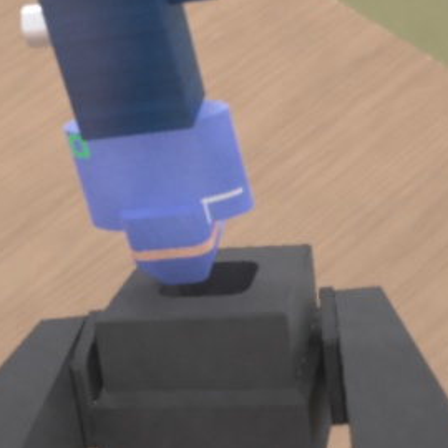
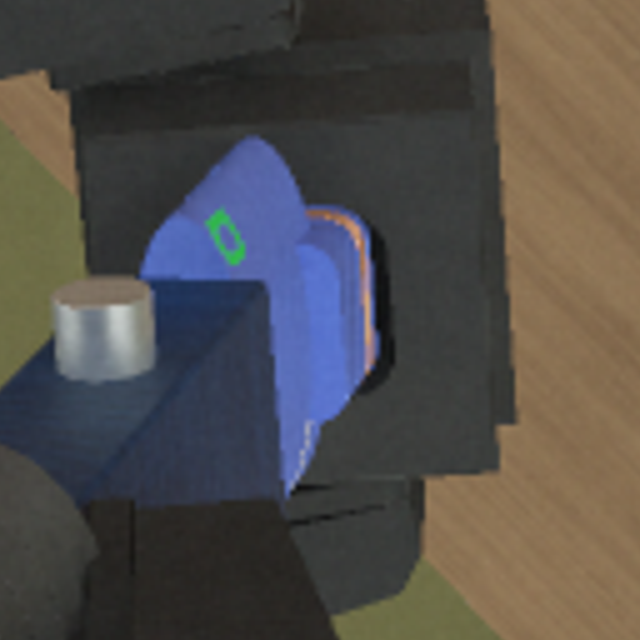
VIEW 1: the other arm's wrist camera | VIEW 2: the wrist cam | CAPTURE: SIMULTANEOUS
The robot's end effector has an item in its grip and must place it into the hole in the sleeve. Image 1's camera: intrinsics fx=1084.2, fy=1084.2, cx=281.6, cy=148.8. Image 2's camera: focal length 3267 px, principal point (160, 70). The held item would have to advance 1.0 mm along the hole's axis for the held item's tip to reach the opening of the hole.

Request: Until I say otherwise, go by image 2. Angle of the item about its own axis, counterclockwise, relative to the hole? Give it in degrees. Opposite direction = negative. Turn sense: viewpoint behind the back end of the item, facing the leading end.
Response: 0
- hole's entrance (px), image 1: (209, 278)

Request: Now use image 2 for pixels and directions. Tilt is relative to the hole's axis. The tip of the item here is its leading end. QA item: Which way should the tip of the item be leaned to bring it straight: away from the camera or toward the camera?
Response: The tip should be leaned 2° toward the camera.

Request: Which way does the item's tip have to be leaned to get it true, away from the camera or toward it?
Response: Toward
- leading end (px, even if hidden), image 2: (304, 268)

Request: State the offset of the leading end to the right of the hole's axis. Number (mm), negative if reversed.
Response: 1
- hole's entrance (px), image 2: (292, 309)
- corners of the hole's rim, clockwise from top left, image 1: (176, 263), (262, 260), (246, 294), (153, 298)

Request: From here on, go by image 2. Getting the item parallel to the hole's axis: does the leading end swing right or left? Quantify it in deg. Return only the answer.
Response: left, 15°

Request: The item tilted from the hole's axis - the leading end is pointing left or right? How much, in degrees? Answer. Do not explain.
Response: right, 15°
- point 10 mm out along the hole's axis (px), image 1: (200, 202)

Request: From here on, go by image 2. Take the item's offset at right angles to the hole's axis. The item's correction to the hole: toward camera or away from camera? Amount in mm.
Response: Away from camera, 3 mm.

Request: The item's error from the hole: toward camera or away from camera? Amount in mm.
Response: Toward camera, 3 mm.
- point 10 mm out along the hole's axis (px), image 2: (291, 376)
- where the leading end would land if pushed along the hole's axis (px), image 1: (188, 276)
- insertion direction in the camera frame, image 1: [0.10, 0.96, 0.25]
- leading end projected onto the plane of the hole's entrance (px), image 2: (304, 261)
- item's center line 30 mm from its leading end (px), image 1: (127, 53)
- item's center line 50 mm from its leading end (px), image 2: (12, 626)
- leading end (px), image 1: (187, 269)
